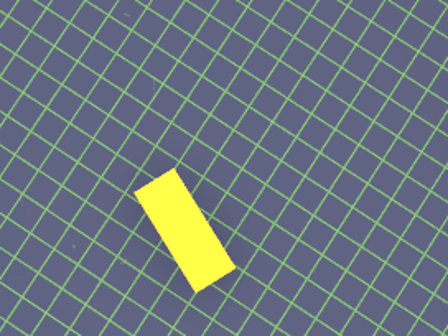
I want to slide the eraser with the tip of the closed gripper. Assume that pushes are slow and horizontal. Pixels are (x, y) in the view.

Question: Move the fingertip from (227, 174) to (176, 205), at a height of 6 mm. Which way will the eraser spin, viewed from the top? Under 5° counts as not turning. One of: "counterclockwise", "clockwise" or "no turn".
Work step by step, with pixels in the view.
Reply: In the view, it goes mostly left.
The center of mass is at (184, 230).
The push's line passes above the center of mass.
Pushing left, above the center of mass, turns it counterclockwise.
Answer: counterclockwise
